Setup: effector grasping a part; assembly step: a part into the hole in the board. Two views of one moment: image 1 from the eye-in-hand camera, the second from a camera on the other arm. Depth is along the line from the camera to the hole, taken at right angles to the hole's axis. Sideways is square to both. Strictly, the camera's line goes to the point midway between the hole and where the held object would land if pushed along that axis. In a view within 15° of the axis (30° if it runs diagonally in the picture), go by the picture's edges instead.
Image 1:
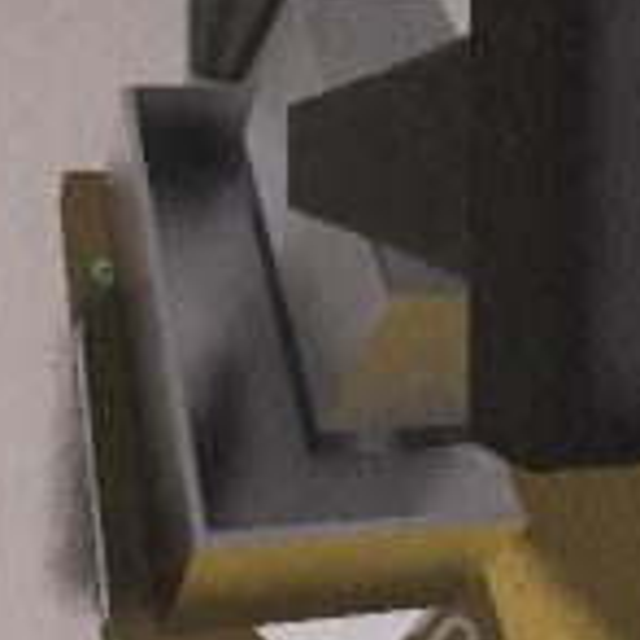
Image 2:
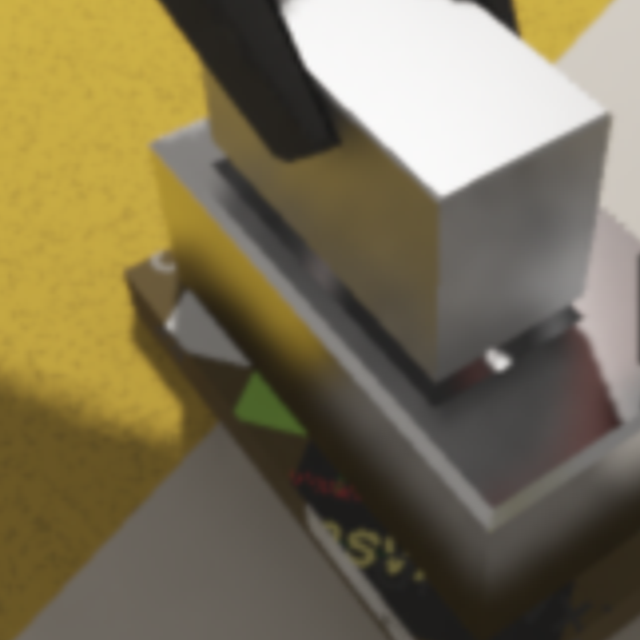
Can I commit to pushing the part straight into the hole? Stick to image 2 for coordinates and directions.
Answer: Yes. It's lined up and straight, so push it straight in.

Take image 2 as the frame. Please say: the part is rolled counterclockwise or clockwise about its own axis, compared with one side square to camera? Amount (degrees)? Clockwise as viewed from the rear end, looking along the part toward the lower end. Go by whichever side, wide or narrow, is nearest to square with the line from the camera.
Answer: Counterclockwise, 34°
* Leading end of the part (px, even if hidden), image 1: (352, 270)
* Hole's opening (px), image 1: (345, 286)
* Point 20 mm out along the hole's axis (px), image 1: (381, 210)
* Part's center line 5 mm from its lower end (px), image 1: (361, 251)
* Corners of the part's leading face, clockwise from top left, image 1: (247, 142), (376, 143), (477, 421), (321, 431)
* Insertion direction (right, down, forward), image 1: [-0.19, 0.67, 0.72]
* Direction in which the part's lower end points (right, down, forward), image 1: [-0.19, 0.68, 0.71]
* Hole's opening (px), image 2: (388, 237)
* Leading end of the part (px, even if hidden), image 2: (389, 217)
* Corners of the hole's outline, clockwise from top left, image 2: (210, 164), (352, 99), (586, 317), (433, 408)
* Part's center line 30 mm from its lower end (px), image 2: (385, 57)
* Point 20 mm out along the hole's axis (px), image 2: (386, 138)
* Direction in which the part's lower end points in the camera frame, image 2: [-0.03, 0.65, 0.76]
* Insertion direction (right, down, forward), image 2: [-0.03, 0.65, 0.76]
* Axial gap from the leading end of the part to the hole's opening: 4 mm
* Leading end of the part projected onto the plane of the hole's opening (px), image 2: (389, 237)
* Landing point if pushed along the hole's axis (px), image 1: (345, 285)

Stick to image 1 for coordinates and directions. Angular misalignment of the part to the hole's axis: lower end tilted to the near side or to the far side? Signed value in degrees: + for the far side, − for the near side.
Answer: 0
